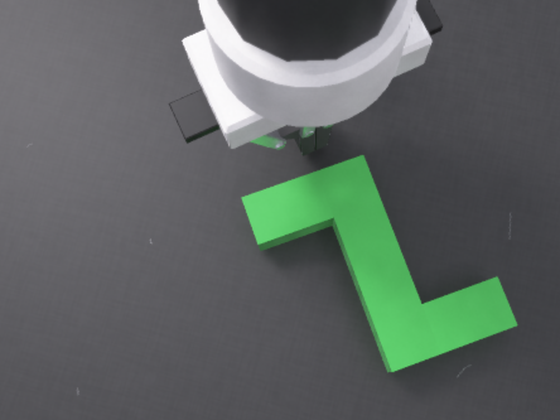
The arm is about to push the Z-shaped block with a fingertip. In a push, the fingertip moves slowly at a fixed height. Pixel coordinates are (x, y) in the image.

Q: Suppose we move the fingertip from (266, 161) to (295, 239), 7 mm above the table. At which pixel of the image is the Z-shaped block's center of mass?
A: (375, 263)

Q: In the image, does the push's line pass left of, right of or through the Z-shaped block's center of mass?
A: Left of it

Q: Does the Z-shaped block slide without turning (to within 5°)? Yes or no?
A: No
